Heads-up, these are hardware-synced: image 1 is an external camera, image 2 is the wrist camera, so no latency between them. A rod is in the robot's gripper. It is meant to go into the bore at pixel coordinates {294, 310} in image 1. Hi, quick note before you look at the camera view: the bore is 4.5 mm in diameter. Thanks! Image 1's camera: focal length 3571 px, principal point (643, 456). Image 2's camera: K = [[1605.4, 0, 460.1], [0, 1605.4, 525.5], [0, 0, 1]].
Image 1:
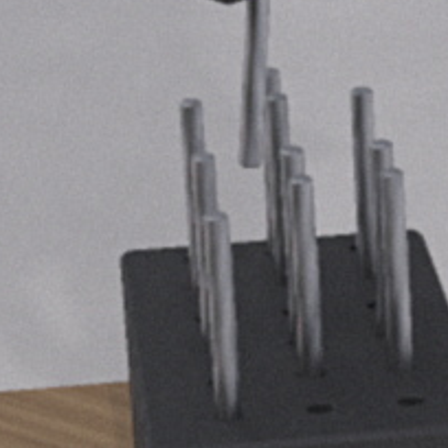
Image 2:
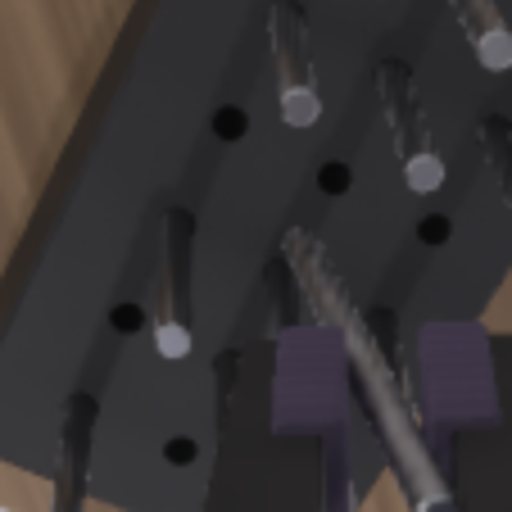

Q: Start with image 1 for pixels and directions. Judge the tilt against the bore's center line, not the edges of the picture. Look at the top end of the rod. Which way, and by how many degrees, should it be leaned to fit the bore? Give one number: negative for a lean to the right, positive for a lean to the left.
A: +6.2°
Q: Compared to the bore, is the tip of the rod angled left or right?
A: Left.
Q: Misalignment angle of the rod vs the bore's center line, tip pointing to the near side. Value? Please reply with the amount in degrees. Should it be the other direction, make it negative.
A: 4.9
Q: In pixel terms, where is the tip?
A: (249, 166)
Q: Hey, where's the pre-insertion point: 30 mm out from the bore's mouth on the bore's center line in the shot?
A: (285, 150)
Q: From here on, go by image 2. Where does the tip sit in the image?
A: (300, 242)
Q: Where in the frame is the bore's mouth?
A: (335, 179)
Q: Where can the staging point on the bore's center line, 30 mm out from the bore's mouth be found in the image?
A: (352, 271)
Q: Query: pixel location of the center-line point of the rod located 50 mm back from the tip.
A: (405, 448)
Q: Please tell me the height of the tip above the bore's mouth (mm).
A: 28 mm
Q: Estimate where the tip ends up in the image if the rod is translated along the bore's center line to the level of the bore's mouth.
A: (289, 159)
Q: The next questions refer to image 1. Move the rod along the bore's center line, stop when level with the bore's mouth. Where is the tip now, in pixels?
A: (258, 314)
